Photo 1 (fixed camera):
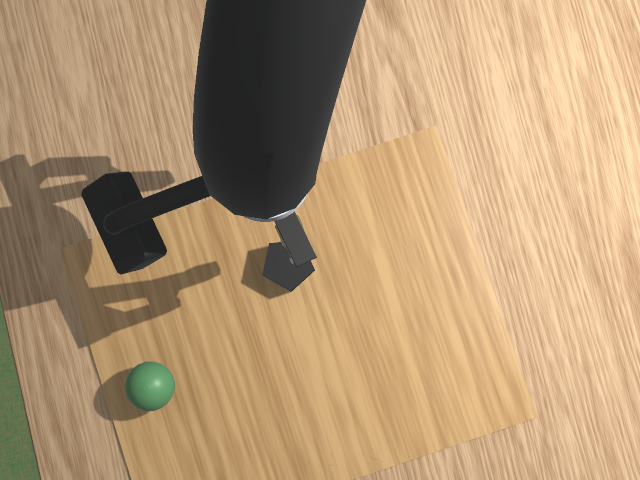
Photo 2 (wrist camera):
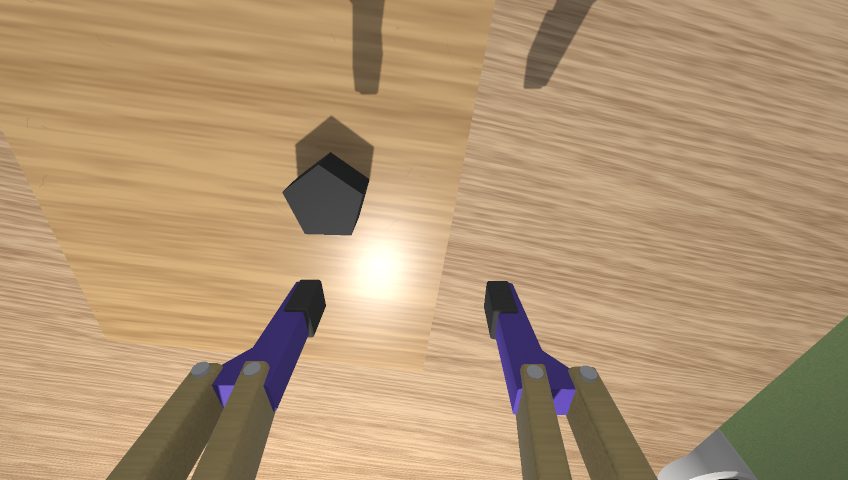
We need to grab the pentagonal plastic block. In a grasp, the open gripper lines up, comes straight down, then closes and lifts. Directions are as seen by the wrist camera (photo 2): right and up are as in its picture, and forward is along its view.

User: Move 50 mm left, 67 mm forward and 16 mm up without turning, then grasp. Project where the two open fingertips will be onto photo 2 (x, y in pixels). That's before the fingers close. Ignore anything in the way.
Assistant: (276, 249) and (384, 250)

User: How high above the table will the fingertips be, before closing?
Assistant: 21 mm

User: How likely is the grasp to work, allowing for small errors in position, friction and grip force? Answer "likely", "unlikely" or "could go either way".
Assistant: unlikely
